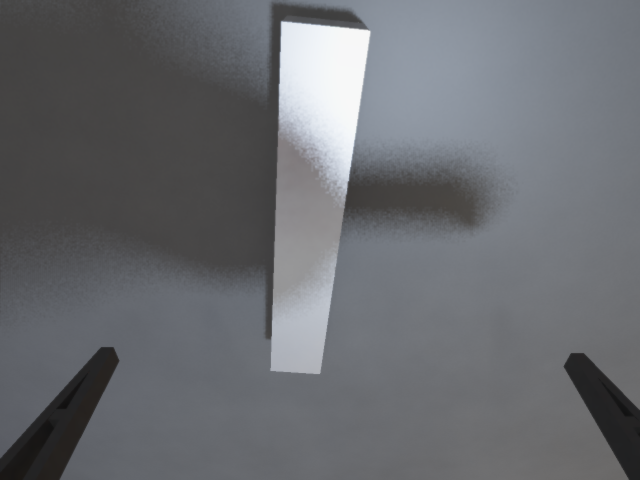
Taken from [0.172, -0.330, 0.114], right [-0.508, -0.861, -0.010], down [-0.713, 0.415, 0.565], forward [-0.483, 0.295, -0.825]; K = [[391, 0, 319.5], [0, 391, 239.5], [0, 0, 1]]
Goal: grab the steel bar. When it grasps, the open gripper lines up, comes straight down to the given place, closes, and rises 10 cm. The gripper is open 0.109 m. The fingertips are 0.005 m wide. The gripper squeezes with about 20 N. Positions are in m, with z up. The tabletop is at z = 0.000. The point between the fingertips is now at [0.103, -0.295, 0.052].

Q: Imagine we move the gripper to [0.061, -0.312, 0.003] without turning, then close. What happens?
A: A finger hits the steel bar on the way in.

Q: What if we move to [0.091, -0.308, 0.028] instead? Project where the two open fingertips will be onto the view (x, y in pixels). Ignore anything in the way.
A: [210, 299] and [577, 303]

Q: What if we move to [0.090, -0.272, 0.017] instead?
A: [142, 316] and [454, 320]

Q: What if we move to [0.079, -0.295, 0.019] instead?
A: [211, 316] and [531, 320]

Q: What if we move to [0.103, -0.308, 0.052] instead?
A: [155, 335] and [625, 341]

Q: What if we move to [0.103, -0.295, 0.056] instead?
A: [107, 370] and [577, 376]
